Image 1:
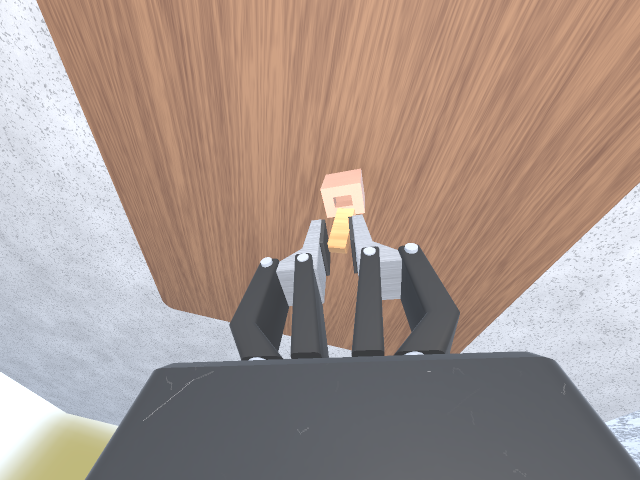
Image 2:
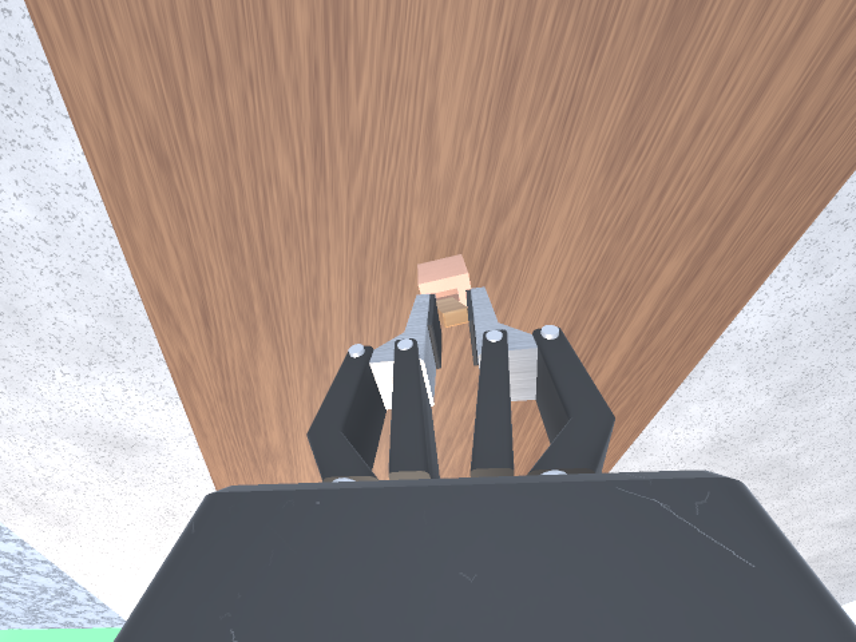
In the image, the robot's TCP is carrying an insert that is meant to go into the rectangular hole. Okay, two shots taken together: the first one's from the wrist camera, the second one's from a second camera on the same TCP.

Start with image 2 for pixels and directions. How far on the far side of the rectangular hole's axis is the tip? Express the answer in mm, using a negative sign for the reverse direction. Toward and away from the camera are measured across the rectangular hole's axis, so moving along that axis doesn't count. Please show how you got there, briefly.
Image 2: tip at [442, 305], rectangular hole at [447, 297]
Image 1: tip at [346, 211], rectangular hole at [342, 201]
Let g be the gap along the axis, d the offset away from image 2's camera, and s the offset to the right in image 2
s ≈ -2.8 mm
In image 2 it looks 3.3 mm out along the axis: 0.49 g + 0.87 d + 0.02 s = 3.3
In image 1 it looks 5.1 mm out along the axis: 0.45 g - 0.86 d + 0.24 s = 5.1
Solving: g = 9.7 mm, d = -1.6 mm
So: -1.6
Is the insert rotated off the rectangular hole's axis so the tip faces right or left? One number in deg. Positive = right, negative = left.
-10
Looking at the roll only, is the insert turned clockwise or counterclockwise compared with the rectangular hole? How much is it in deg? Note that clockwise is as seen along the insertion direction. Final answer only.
Clockwise, 4°
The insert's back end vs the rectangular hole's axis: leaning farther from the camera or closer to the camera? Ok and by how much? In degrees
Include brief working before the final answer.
Tip at [442, 305]
20 mm back along its center line: [452, 314]
If it were straight, that would be at [446, 330]
The difference has a component of 13.1 px closer to the camera
At about 2.09 px/mm, that's 13.1 / 2.09 = 6.3 mm
Its back end leans asin(6.3 / 20) = 18° that way, so its tip points farther from the camera
So: Closer, 18°
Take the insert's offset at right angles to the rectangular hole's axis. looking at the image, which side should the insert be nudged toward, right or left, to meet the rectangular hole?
right
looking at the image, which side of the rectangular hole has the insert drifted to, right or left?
left
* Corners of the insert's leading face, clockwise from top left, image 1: [338, 208], [353, 208], [354, 214], [340, 213]
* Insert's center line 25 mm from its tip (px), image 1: [337, 246]
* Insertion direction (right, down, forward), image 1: [0.15, -0.58, 0.80]
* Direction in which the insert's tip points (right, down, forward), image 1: [0.25, -0.81, 0.53]
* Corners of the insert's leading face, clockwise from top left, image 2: [432, 302], [450, 298], [452, 308], [434, 312]
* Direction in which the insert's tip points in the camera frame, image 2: [-0.15, -0.22, 0.96]
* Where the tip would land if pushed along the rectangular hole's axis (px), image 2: [441, 295]
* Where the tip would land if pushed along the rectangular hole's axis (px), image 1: [347, 203]
